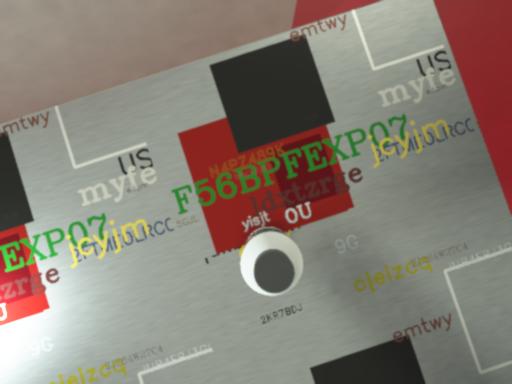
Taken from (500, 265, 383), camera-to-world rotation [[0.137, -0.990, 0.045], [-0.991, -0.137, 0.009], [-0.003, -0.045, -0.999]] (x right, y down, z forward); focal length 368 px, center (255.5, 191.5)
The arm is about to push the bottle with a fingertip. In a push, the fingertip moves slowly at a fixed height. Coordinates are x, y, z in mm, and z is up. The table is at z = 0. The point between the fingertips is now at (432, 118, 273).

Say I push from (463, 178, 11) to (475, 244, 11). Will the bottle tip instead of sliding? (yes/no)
no
